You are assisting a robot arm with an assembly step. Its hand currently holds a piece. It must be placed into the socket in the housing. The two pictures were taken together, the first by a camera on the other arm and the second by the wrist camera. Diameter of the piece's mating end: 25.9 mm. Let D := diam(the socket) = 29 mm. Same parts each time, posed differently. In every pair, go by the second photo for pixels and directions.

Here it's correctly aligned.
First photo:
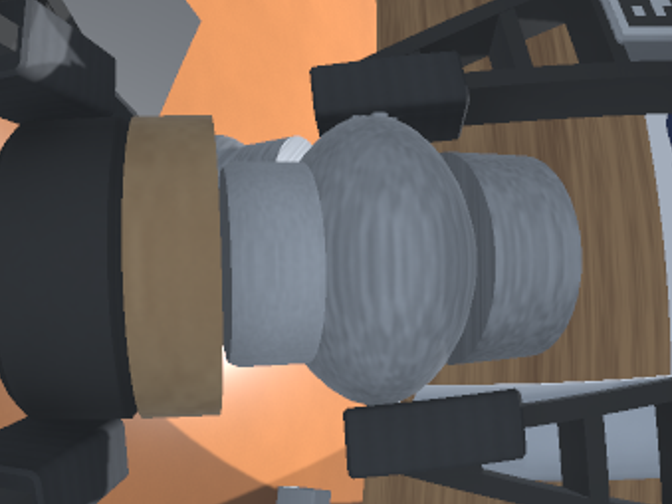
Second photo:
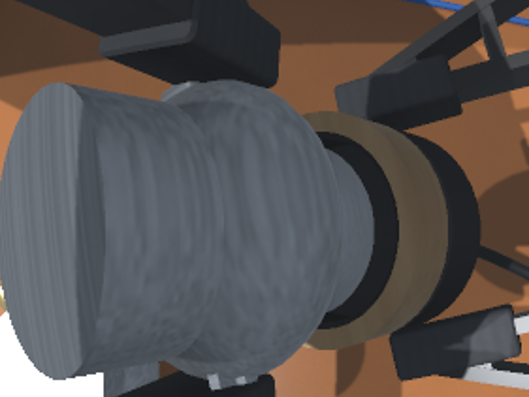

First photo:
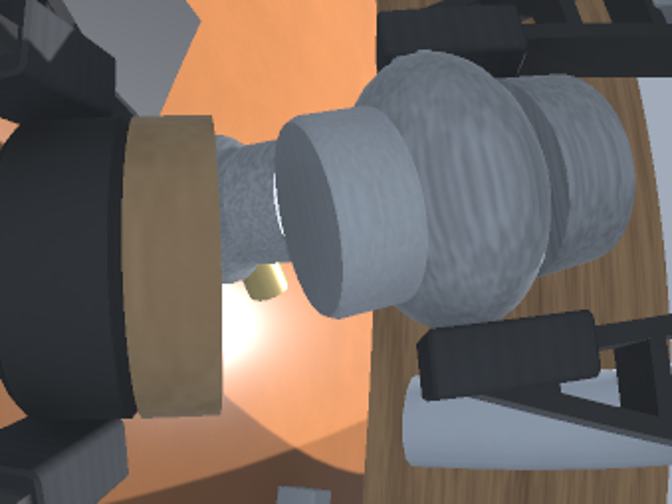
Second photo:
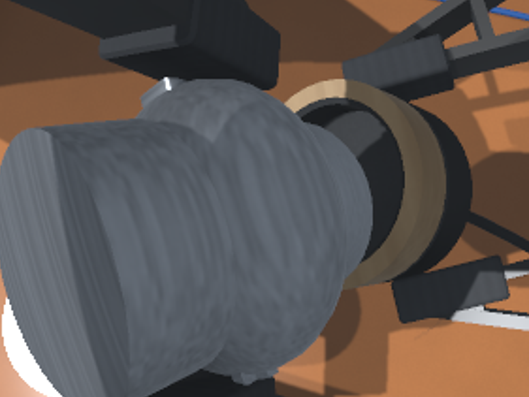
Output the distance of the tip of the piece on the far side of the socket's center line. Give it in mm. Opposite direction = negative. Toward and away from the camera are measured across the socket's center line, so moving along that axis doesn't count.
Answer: -4.5

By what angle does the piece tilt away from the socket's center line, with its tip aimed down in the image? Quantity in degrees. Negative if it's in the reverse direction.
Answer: -11

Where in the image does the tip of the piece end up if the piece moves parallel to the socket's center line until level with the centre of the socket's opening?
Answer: (345, 208)

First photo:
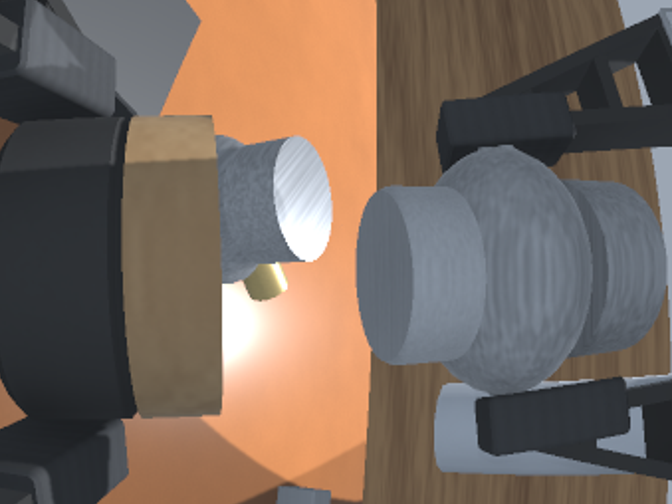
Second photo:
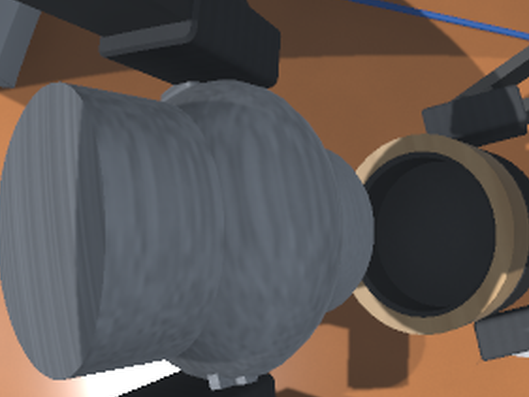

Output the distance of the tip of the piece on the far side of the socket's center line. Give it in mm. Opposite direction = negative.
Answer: 6.1

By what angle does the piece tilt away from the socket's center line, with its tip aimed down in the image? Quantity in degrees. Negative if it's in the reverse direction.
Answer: 0

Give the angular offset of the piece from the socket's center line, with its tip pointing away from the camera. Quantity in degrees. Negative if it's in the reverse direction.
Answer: 0

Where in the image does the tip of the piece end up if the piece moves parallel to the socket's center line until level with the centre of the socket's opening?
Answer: (389, 230)
